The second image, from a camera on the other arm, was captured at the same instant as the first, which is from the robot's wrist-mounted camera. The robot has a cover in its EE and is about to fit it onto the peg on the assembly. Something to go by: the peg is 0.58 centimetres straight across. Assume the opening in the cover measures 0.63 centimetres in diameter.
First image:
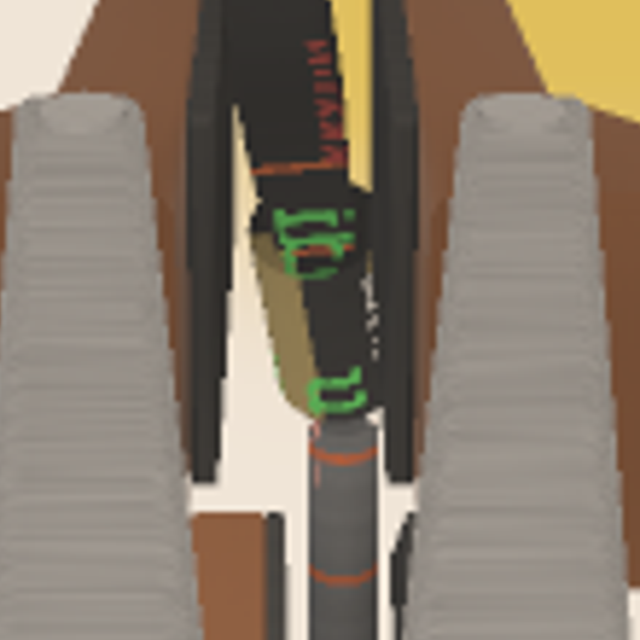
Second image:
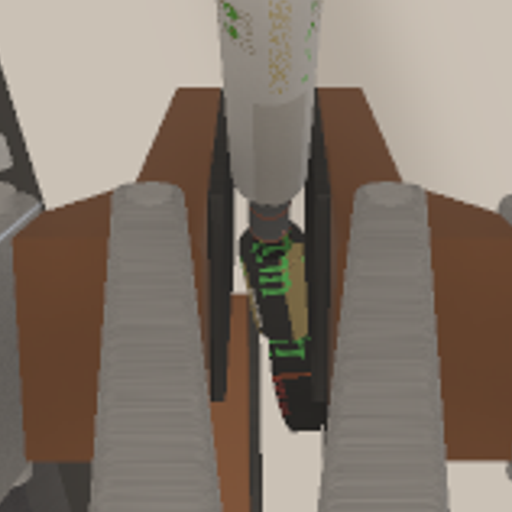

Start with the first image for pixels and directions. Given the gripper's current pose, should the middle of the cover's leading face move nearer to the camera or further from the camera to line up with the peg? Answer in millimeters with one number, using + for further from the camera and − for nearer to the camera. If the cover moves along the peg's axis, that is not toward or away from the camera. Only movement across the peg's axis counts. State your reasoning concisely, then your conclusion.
The first image: leading end at [340, 372], peg at [343, 422]
The second image: leading end at [271, 242], peg at [269, 225]
Let g be the gap along the axis, d the offset away from the first image's camera, and s the offset to the right in the first image
s ≈ -0.3 mm
In the first image it looks 3.9 mm out along the axis: 0.87 g + 0.5 d = 3.9
In the second image it looks 2.5 mm out along the axis: 0.29 g - 0.96 d + 0.04 s = 2.5
Solving: g = 5.1 mm, d = -1.1 mm
Answer: 1.1
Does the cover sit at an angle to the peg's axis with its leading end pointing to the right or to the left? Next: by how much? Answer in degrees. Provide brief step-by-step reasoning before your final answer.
Leading end at [340, 372]
30 mm back along its center line: [293, 105]
If it were straight, that would be at [342, 13]
The difference has a component of 46.2 px to the left
At about 13.73 px/mm, that's 46.2 / 13.73 = 3.4 mm
Its tail end leans asin(3.4 / 30) = 7° that way, so its leading end points to the right
Answer: 7 degrees right
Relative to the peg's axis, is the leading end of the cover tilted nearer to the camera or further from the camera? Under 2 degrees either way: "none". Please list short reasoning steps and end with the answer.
If it were straight, the cover would be seen about 61° from end-on
It's seen about 38° from end-on
Its tail end leans 61 - 38 = 23° nearer to the camera, so its leading end points further from the camera
Answer: Further
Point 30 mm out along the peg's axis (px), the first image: [345, 71]
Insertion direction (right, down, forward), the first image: [0.00, 0.96, 0.27]
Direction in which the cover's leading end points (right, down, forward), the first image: [0.12, 0.77, 0.63]
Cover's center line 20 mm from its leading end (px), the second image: [287, 324]
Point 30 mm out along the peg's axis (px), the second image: [269, 278]
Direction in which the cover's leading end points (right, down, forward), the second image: [-0.13, -0.74, -0.66]
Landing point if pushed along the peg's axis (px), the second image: [271, 232]
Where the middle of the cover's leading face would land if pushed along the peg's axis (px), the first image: [339, 430]
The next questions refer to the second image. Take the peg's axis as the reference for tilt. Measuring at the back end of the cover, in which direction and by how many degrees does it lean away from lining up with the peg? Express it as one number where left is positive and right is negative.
-7°
